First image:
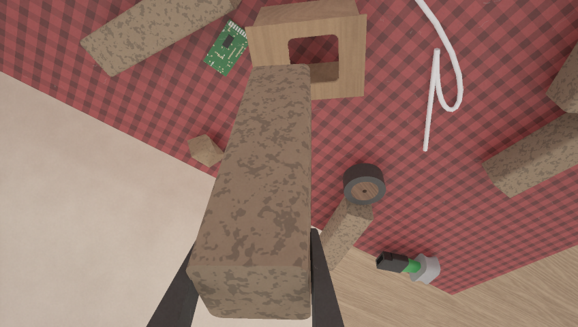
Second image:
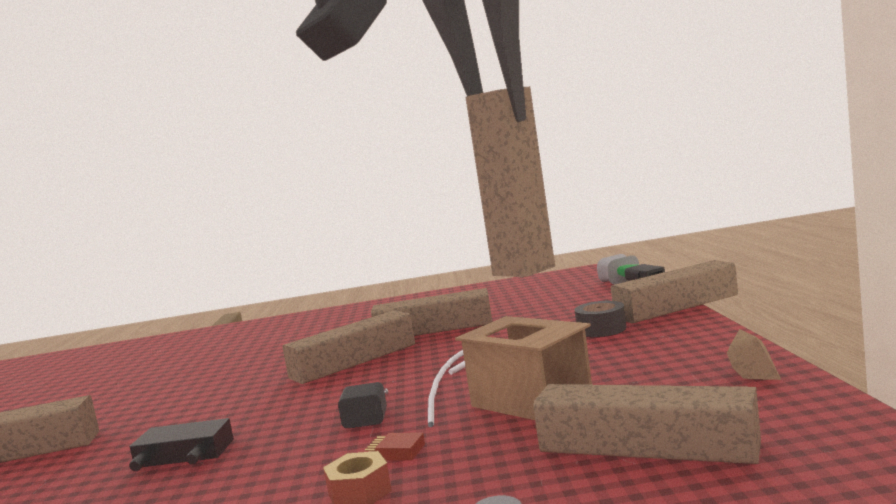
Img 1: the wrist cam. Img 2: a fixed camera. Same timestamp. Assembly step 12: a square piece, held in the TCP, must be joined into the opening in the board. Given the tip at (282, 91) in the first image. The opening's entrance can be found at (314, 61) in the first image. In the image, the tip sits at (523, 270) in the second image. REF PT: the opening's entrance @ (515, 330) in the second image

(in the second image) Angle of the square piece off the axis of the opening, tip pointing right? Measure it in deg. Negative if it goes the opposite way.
0

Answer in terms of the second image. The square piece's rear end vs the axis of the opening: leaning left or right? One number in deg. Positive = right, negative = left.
0

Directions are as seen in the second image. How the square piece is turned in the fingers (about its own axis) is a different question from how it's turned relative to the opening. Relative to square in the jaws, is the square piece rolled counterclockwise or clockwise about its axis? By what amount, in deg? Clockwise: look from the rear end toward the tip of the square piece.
Counterclockwise, 5°

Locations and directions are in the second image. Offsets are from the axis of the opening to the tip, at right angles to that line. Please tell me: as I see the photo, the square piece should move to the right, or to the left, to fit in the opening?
To the left

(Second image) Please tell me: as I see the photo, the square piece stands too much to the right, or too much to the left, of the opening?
Too much to the right

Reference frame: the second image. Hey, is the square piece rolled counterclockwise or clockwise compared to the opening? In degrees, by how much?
Clockwise, 2°

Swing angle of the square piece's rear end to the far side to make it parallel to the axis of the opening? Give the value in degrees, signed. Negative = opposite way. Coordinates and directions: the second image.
0

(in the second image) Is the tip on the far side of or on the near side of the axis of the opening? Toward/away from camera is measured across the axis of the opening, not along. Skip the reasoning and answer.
Near side

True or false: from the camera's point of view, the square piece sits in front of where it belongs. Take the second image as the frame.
True
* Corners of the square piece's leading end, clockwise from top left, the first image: (250, 66), (309, 63), (311, 114), (258, 116)
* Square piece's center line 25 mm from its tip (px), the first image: (278, 116)
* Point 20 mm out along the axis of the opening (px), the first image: (313, 75)
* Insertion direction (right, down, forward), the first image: [0.06, -0.66, 0.75]
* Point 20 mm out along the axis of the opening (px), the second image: (511, 302)
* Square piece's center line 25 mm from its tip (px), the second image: (518, 233)
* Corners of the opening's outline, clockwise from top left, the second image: (482, 335), (512, 322), (548, 326), (518, 340)
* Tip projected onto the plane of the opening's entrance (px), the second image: (532, 334)
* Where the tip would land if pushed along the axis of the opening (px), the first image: (287, 59)

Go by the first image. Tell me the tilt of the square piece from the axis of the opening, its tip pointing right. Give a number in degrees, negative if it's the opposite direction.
0

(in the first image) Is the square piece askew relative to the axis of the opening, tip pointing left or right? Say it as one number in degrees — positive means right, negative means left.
0
